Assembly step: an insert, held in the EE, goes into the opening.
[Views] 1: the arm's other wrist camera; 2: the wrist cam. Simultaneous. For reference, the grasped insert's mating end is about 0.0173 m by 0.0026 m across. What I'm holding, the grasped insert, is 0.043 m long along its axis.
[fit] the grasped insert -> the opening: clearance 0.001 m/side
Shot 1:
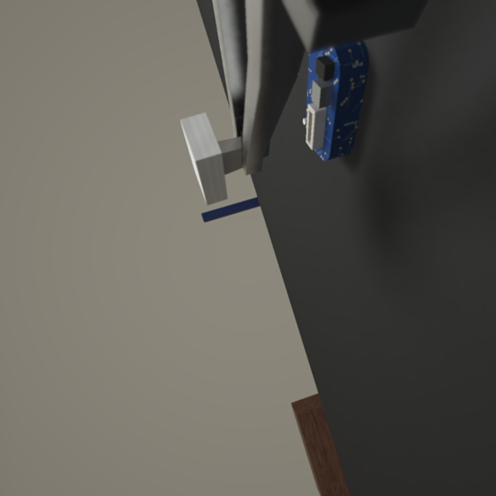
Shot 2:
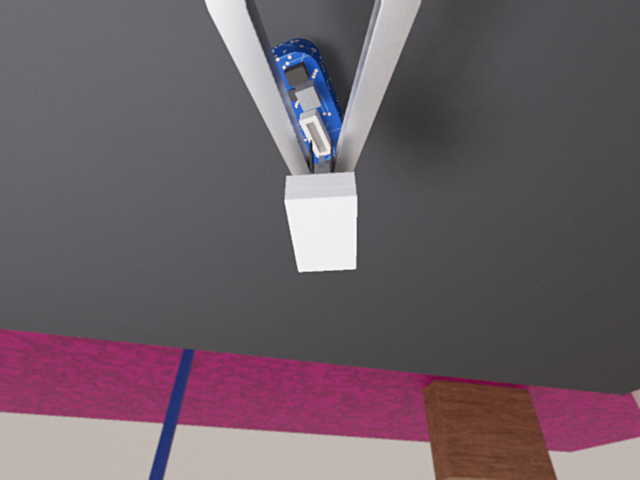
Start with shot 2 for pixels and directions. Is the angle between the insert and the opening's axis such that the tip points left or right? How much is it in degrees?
2° left

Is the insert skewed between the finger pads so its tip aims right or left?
left

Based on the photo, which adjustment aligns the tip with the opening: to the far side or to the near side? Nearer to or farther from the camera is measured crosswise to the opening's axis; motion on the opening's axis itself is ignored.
far side

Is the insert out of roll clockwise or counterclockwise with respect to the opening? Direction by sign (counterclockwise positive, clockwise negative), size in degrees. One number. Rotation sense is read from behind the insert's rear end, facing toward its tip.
-18

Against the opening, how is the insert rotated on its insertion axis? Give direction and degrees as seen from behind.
Clockwise 18°

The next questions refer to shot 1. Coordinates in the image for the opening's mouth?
(309, 128)

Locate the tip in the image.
(268, 144)

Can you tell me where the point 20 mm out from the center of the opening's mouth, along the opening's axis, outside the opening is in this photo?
(276, 137)

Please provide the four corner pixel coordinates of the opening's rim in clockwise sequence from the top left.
(309, 109), (312, 114), (310, 145), (307, 140)

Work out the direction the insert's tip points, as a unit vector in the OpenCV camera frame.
[0.94, -0.32, 0.11]

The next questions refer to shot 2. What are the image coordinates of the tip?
(322, 169)

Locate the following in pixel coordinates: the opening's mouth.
(316, 137)

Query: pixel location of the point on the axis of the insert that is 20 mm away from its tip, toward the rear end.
(323, 198)

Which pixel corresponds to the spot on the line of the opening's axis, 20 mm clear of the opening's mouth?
(315, 162)

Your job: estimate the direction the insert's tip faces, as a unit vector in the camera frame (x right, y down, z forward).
[-0.02, -0.77, 0.64]

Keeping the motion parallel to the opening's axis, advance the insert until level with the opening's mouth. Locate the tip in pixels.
(323, 136)

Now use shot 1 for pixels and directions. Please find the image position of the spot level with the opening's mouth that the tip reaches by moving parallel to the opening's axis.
(312, 132)

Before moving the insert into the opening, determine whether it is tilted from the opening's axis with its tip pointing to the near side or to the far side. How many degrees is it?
2° to the far side
